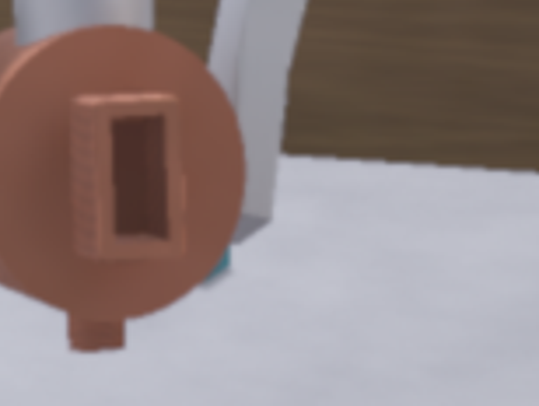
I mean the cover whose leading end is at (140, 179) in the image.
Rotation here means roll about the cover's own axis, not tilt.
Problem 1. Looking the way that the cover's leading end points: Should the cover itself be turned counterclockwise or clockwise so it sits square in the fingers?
counterclockwise
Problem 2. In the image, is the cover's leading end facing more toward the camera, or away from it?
toward
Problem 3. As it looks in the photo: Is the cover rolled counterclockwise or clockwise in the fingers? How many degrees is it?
counterclockwise, 15 deg
